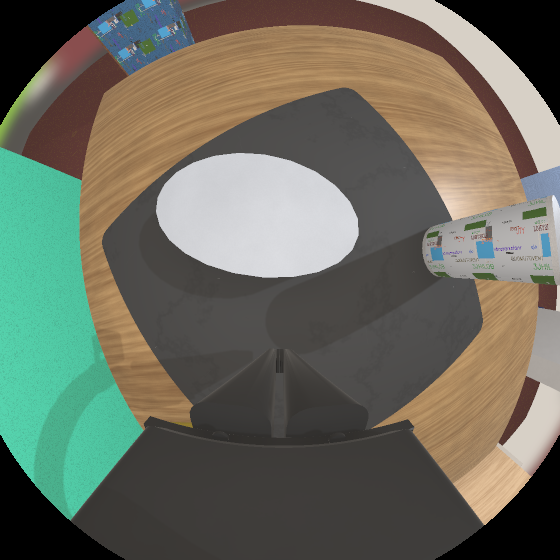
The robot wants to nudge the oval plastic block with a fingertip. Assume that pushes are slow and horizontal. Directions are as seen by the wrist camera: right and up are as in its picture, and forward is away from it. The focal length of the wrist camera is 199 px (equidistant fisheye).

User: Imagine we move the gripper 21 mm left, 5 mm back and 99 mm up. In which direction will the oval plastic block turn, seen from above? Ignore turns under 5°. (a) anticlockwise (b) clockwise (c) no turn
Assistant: c

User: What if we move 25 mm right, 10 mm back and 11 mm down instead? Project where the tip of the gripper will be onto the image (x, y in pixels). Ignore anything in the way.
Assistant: (315, 372)

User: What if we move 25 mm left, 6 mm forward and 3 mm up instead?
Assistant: (245, 346)

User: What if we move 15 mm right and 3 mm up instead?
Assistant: (300, 350)

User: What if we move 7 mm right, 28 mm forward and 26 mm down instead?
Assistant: (288, 369)
